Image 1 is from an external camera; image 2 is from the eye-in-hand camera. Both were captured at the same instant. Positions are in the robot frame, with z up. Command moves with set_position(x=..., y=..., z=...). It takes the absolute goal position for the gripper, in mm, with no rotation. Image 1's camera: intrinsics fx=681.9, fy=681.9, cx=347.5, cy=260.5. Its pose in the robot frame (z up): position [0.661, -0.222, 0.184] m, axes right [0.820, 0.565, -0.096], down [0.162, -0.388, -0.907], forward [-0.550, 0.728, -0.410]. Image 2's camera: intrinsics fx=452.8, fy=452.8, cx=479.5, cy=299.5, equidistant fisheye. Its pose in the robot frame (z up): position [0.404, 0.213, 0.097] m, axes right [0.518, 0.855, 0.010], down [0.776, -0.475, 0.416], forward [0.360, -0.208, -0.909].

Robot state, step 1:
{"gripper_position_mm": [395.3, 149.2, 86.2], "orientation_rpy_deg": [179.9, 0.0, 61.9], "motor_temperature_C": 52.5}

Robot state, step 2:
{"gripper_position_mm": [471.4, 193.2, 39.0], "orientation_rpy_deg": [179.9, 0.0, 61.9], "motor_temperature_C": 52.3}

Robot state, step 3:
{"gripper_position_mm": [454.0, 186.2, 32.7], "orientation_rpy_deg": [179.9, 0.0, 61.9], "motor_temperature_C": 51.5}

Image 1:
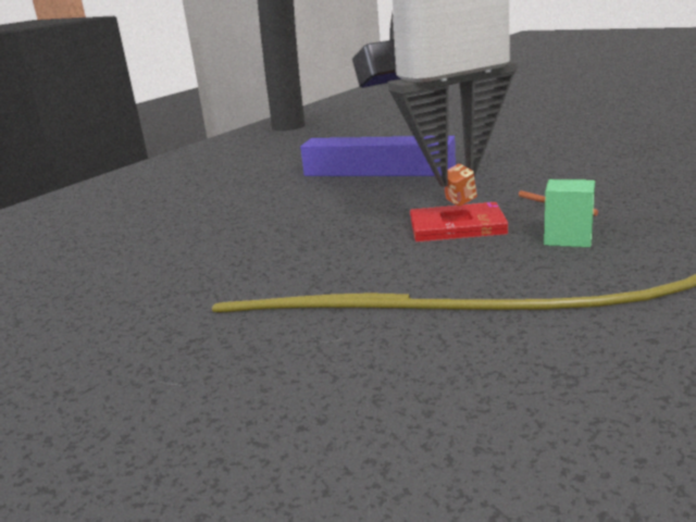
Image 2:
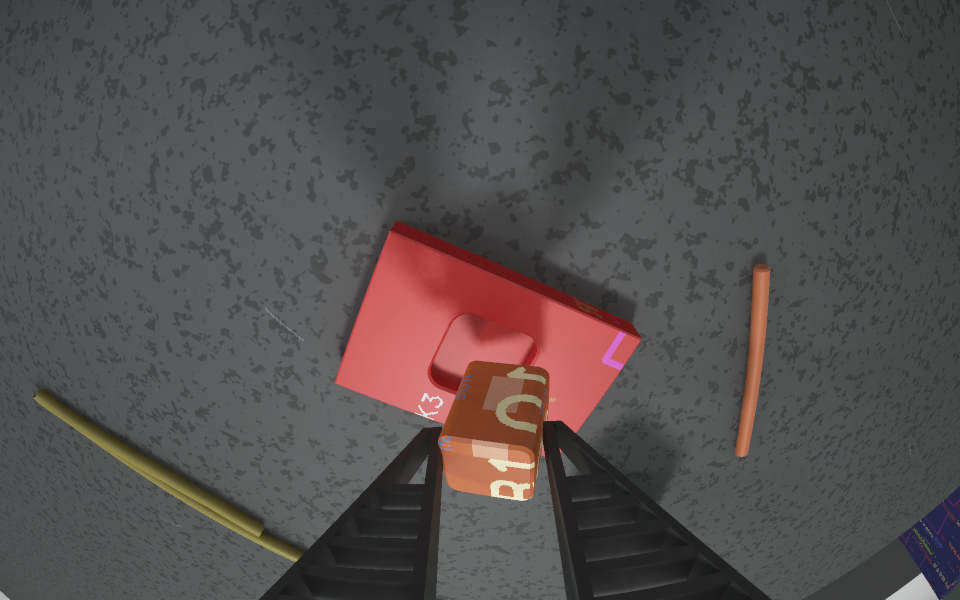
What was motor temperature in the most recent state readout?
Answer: 51.5 C
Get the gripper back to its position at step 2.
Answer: set_position(x=471.4, y=193.2, z=39.0)
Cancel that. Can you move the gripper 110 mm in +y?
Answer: set_position(x=454.0, y=296.2, z=32.7)
